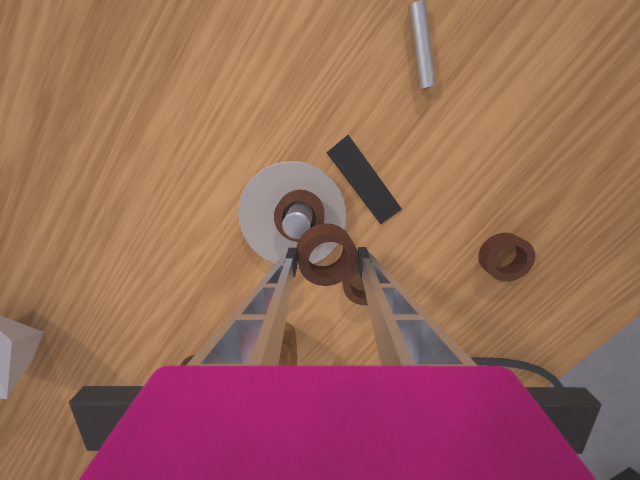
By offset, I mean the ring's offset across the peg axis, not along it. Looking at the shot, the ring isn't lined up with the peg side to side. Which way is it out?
Right
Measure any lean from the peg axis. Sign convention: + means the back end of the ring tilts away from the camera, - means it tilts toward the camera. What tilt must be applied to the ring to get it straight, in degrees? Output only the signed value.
-5
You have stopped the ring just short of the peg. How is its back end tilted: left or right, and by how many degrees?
Right, 13°
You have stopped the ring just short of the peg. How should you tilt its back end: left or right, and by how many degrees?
Left, 13°
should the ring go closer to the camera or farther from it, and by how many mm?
closer to the camera, 9.2 mm
